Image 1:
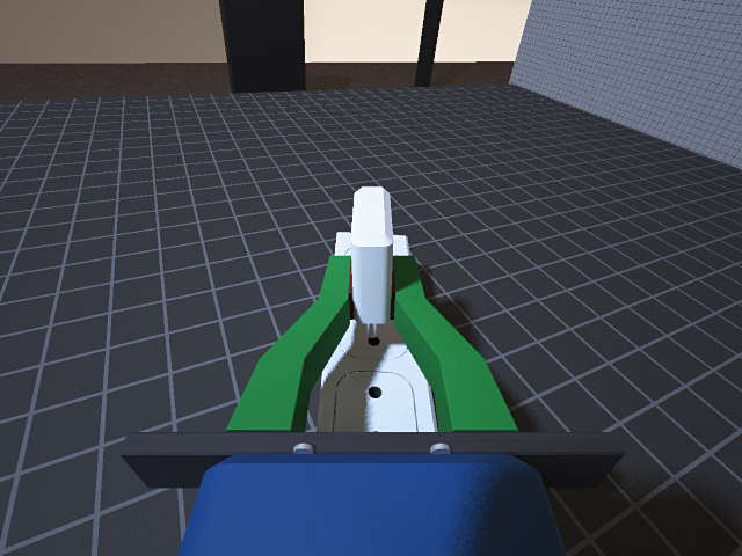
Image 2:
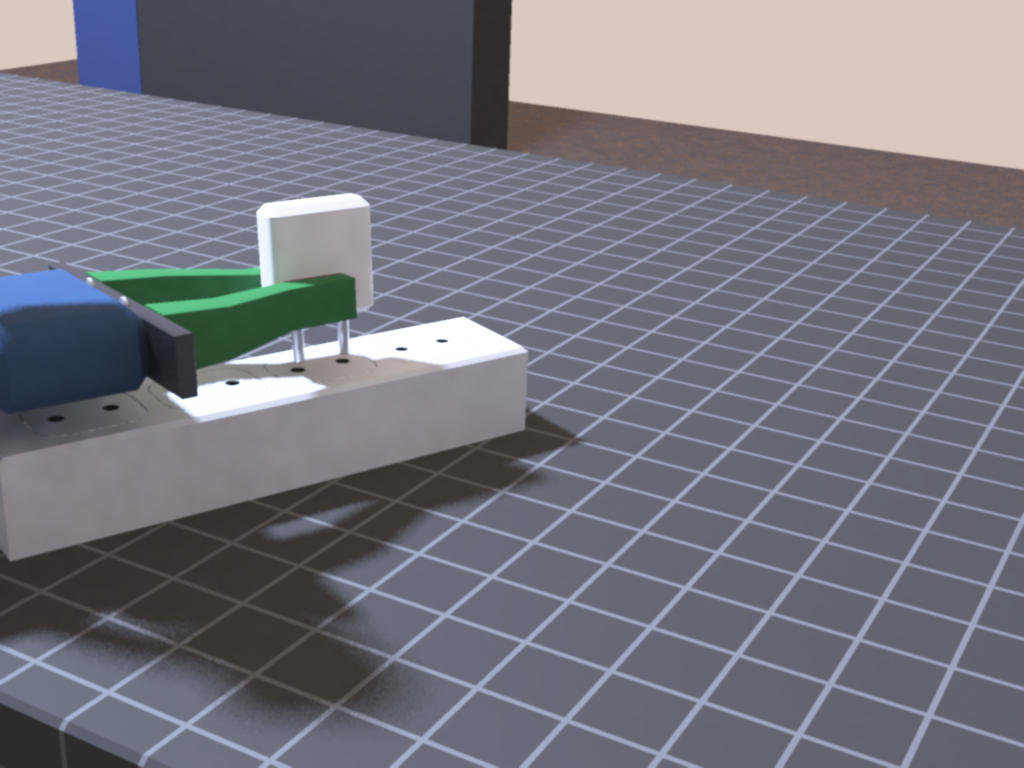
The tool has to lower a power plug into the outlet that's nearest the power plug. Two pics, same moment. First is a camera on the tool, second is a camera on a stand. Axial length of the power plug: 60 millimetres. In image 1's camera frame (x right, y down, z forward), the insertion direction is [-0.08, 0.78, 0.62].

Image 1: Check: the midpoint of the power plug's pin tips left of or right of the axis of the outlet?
left
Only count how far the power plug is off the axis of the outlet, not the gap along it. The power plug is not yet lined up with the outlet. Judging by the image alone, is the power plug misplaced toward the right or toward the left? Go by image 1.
Toward the left
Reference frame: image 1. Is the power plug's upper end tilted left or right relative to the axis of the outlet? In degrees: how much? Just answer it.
left, 5°
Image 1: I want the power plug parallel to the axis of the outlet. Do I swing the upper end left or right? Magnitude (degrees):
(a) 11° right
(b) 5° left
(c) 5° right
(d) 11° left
c
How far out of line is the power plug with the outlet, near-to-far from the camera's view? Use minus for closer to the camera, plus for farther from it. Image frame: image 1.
+1.1 mm
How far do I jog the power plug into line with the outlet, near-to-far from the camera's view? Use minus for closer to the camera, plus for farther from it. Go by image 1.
-1.1 mm
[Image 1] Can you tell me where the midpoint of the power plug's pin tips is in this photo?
[372, 319]
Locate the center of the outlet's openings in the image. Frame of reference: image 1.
[373, 325]
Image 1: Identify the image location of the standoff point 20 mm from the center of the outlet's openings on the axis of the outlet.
[377, 294]
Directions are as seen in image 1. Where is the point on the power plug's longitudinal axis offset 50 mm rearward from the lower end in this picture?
[372, 230]
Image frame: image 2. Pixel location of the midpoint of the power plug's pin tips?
[322, 357]
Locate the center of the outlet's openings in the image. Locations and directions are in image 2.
[320, 365]
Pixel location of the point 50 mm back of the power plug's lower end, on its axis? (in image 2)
[315, 227]
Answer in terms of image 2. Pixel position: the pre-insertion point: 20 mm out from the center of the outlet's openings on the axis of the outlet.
[319, 315]
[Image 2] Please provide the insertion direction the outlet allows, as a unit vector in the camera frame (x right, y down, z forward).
[-0.04, 0.93, 0.37]
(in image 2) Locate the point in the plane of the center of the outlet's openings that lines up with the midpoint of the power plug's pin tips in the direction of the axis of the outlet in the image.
[322, 364]
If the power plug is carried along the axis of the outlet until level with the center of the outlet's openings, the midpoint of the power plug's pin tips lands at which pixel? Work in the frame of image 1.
[371, 323]
